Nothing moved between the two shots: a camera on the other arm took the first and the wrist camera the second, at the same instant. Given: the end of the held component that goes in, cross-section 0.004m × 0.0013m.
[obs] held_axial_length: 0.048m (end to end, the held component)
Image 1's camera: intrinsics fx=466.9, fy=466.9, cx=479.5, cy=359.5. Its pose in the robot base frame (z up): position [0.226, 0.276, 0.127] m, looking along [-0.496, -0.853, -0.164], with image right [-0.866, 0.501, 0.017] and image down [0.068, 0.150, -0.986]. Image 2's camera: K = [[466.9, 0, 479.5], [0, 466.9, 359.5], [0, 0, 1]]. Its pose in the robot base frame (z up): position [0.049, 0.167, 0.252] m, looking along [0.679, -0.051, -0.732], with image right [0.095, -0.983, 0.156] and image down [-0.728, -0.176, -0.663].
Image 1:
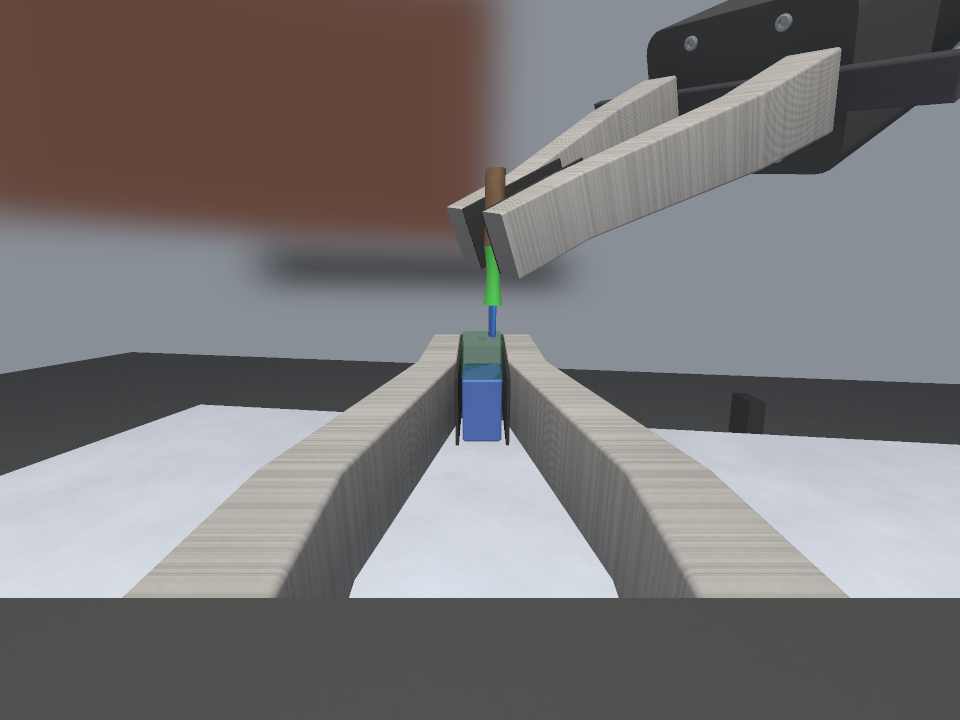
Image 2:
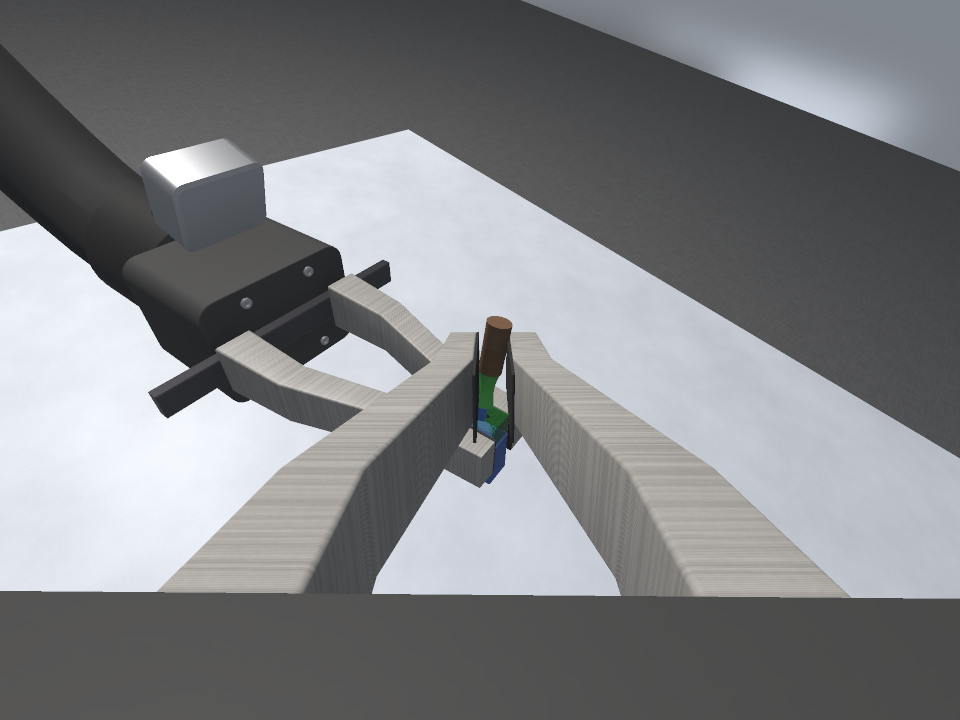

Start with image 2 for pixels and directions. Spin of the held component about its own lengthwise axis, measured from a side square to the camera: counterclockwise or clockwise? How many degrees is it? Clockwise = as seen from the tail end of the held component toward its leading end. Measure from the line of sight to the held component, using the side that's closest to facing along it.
Hard to tell from this view: somewhere between 28° clockwise and 2° counterclockwise. A closer look or another angle would help.

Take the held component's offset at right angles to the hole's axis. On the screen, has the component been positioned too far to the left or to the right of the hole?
It has been positioned too far to the left.

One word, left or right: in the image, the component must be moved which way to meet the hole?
right

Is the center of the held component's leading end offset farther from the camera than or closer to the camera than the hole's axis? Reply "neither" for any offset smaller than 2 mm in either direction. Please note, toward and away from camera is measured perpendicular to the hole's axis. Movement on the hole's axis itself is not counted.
Closer

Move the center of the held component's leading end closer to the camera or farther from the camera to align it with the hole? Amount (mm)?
3 mm farther

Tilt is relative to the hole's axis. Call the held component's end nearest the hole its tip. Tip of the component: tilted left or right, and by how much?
Left by 6°

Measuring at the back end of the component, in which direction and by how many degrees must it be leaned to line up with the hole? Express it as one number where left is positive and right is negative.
+6°

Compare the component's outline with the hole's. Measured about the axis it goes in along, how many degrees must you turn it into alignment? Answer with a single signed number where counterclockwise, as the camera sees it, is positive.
-21 degrees

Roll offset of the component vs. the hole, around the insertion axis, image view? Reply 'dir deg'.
ccw 21

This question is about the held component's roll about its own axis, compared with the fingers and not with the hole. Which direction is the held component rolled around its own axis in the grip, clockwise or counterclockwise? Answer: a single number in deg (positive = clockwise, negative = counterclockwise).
14

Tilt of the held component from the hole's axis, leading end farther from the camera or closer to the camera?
Farther

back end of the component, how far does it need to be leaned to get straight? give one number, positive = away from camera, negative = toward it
+5°
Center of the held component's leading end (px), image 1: (491, 336)
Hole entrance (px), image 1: (482, 338)
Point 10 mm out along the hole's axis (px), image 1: (482, 306)
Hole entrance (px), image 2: (484, 414)
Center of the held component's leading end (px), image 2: (480, 419)
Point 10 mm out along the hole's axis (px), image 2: (485, 396)
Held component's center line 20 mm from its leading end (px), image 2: (487, 384)
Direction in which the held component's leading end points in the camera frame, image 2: [-0.12, 0.69, 0.72]
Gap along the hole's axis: 0 mm
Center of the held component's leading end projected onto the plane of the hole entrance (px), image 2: (480, 420)
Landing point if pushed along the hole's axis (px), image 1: (491, 337)
